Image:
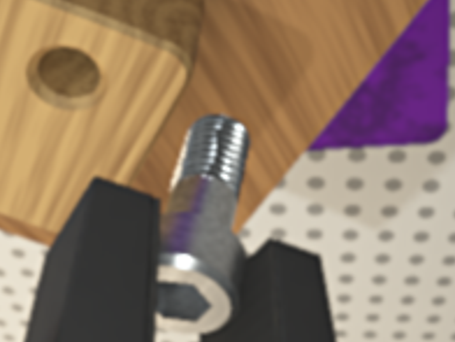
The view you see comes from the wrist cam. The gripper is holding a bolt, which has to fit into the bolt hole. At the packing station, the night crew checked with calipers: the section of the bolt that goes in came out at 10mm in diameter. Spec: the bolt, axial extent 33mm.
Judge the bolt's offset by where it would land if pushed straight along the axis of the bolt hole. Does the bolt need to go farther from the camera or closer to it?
Farther from the camera, by 6.7 mm.
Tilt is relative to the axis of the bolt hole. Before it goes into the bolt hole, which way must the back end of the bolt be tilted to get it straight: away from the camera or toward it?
The back end must be tilted 2° away from the camera.
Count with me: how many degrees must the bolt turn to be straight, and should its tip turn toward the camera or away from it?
2 degrees, toward the camera.
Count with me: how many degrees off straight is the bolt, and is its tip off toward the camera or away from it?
2 degrees, away from the camera.
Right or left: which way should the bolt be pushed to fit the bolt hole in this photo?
It should be pushed to the left.
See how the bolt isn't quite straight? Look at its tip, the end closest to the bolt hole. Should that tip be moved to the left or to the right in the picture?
Left
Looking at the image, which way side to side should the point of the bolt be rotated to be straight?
Left
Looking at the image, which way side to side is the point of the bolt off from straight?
Right
